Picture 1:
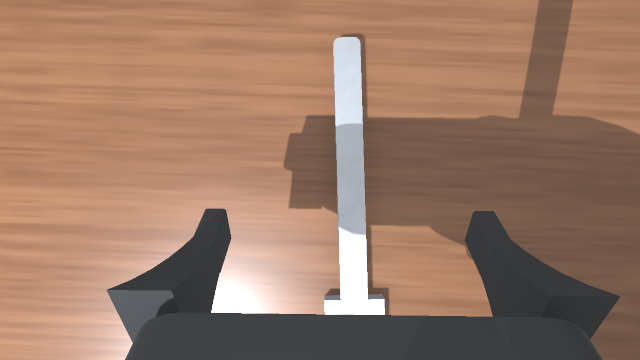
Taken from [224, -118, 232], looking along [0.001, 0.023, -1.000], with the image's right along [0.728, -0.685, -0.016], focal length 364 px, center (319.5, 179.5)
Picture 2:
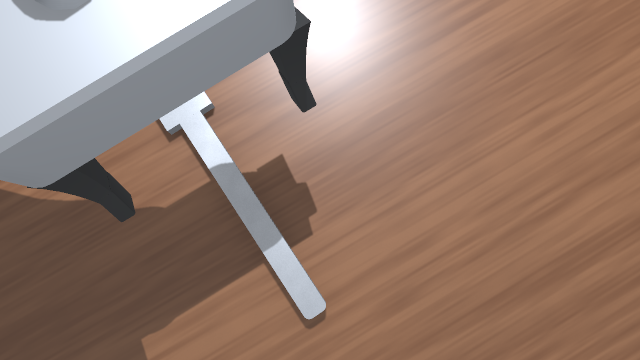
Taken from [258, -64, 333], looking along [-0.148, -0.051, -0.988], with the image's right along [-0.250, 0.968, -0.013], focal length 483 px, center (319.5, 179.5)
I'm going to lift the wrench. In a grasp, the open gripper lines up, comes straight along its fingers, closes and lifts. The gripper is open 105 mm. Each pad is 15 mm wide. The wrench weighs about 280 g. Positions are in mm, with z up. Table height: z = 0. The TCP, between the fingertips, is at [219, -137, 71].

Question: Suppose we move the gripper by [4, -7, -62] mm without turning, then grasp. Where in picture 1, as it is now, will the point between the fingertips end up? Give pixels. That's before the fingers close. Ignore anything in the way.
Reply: [354, 218]

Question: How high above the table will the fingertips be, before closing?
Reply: 10 mm

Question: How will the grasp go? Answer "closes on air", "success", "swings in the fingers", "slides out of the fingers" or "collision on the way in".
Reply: success
